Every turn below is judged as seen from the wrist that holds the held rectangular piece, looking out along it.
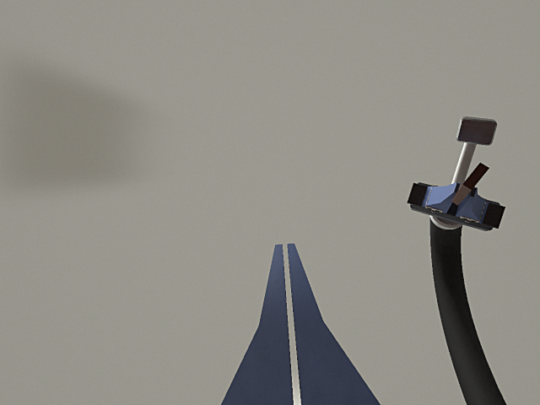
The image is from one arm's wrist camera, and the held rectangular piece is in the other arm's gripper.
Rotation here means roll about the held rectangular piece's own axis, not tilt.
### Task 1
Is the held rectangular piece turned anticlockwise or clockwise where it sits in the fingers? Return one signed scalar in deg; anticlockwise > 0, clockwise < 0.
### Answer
19

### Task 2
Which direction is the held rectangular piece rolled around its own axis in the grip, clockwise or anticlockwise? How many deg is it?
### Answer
Anticlockwise, 19°
